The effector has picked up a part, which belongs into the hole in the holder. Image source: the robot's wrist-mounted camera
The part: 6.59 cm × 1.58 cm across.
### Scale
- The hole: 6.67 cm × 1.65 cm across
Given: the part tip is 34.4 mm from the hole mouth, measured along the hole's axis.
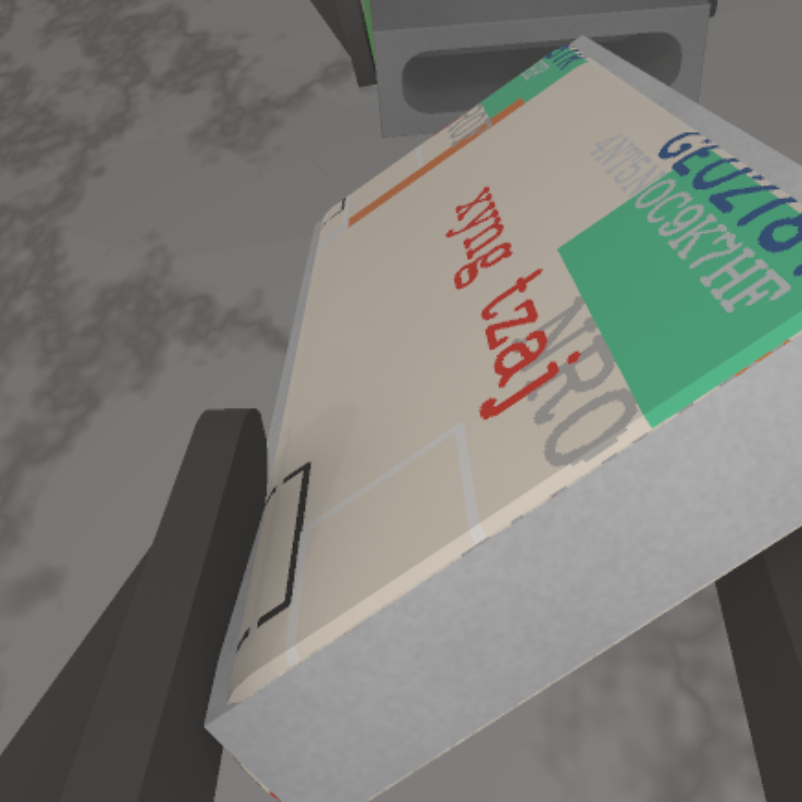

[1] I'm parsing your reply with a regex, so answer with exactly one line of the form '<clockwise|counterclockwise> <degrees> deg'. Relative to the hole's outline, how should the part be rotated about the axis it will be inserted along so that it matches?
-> clockwise 32 deg
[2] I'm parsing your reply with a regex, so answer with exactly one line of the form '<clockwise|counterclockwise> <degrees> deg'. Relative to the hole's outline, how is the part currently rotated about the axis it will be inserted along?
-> counterclockwise 32 deg
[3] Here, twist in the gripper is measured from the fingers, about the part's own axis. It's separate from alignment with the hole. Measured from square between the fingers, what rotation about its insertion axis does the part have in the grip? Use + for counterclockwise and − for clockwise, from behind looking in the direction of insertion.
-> 33°
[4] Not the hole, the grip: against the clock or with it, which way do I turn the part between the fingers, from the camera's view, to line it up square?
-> with
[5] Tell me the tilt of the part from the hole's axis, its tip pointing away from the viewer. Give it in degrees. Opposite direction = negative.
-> 17
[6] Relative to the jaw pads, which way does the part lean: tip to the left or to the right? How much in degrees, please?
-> left, 5°
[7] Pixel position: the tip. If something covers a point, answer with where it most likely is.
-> (464, 159)
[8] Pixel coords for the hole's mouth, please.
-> (543, 73)
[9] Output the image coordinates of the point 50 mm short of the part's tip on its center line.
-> (495, 251)
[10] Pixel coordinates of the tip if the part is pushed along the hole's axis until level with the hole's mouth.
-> (445, 79)
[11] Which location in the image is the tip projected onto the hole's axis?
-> (578, 150)
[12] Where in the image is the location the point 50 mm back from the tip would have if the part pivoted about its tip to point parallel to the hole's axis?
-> (506, 337)
